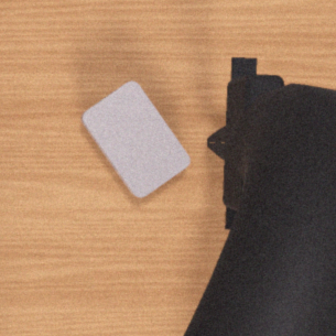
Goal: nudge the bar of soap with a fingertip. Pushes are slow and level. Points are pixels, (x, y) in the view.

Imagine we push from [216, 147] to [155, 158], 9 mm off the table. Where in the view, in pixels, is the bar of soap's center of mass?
[134, 139]

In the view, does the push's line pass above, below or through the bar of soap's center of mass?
Below it

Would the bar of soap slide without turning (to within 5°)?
No
